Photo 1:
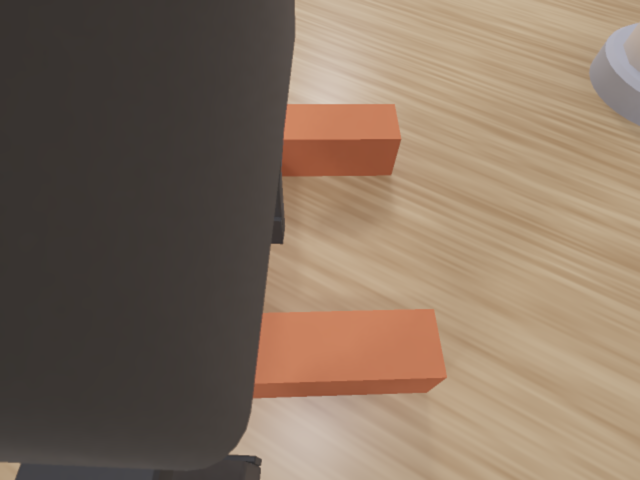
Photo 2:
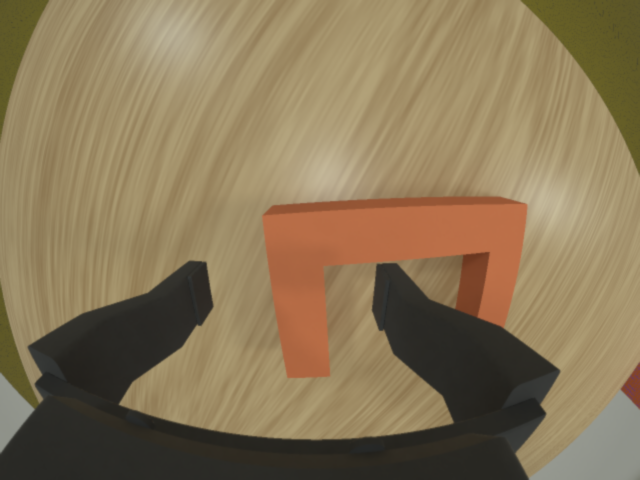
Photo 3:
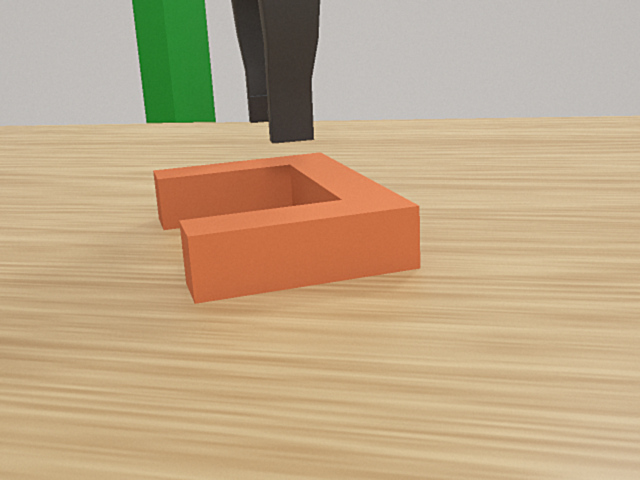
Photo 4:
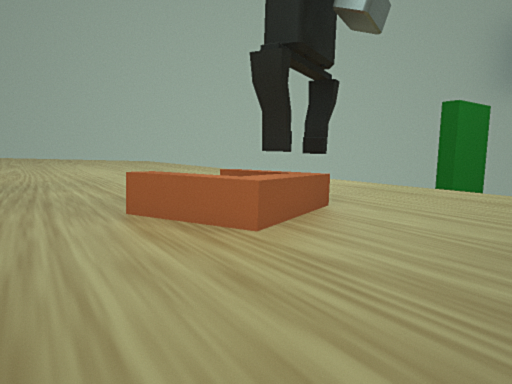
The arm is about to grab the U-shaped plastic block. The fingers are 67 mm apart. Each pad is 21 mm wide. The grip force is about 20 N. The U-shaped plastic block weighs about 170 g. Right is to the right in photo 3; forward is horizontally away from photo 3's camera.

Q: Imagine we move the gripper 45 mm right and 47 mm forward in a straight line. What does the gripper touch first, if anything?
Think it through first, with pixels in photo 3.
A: Path of the gripper's tip: [278, 129] to [358, 113]
Height above the table: 44 mm to 44 mm
Nothing is in the way.
Answer: Nothing
